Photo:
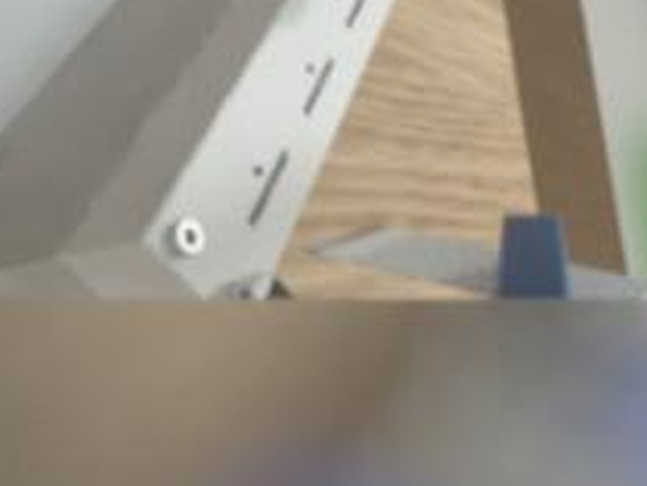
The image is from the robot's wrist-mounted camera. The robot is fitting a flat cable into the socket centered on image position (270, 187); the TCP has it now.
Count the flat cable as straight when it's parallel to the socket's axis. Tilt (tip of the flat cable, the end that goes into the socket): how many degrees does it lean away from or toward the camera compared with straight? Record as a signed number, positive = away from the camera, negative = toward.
14°

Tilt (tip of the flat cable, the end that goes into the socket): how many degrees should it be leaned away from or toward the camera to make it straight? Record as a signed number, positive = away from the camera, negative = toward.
-14°

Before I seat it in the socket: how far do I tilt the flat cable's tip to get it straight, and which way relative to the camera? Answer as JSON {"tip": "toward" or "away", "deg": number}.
{"tip": "toward", "deg": 14}

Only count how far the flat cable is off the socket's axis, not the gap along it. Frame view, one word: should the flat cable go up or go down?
up

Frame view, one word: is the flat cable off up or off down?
down

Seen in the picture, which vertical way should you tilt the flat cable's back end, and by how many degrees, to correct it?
Up, 17°

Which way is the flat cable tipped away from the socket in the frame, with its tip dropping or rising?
rising

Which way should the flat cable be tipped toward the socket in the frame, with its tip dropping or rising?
dropping

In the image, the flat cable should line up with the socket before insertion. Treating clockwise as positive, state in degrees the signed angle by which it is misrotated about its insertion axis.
+32°

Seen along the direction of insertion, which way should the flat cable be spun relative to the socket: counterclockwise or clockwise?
It should be spun counterclockwise.
